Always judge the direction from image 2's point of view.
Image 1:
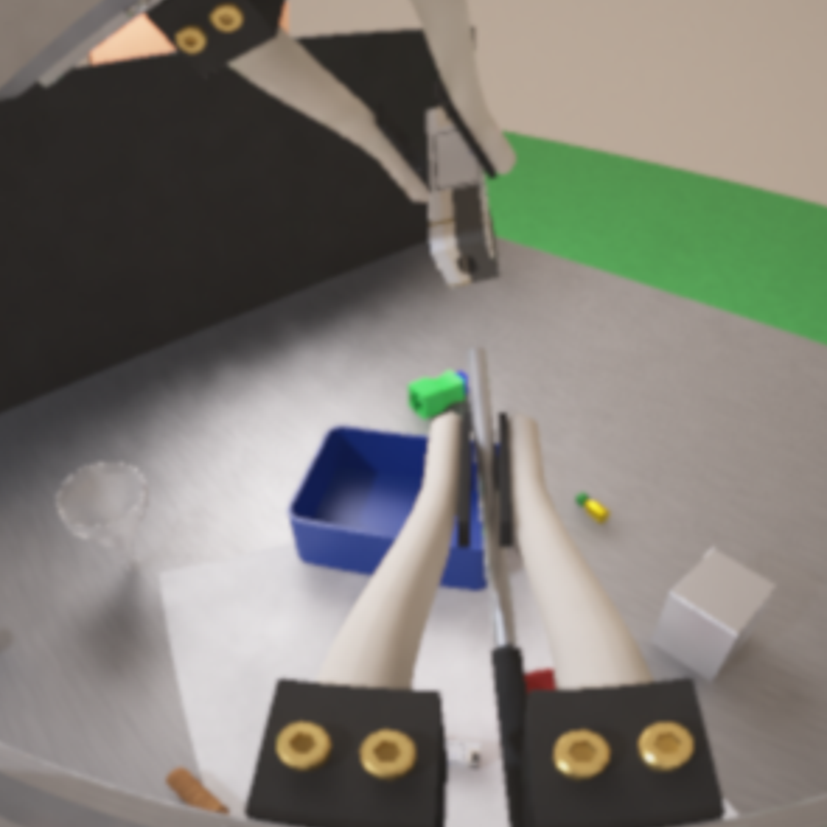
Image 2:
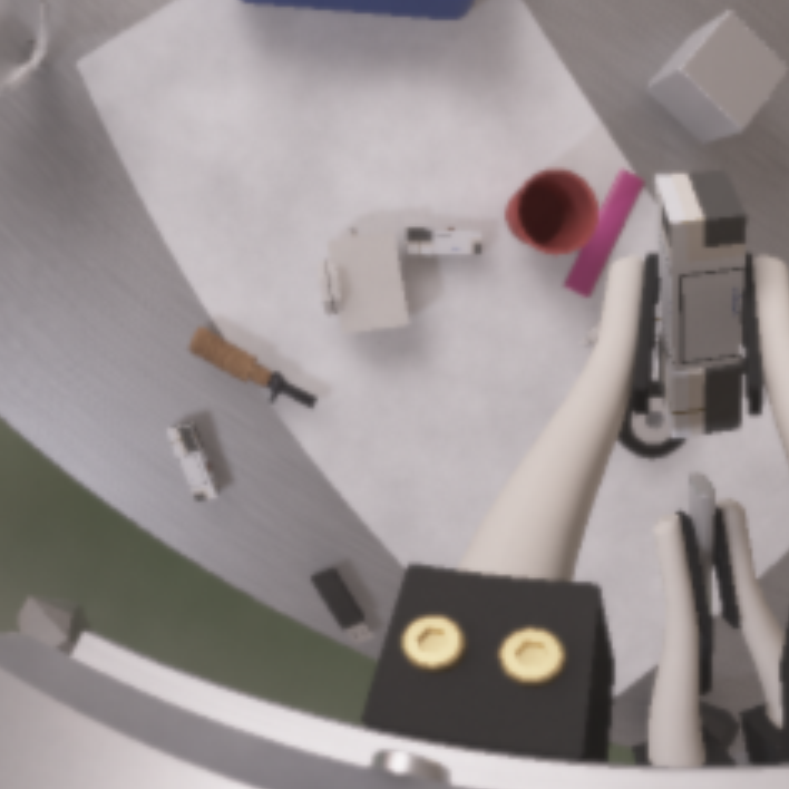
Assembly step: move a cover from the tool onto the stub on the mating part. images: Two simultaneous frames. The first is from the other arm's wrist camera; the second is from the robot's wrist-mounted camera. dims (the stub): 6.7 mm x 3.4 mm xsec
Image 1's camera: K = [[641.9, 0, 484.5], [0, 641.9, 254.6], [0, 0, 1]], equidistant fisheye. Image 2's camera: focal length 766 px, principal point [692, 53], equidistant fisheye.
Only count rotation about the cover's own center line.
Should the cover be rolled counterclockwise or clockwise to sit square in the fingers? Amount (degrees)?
11° clockwise

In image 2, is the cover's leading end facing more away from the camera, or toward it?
away

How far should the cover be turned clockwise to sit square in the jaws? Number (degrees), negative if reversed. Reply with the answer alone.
11
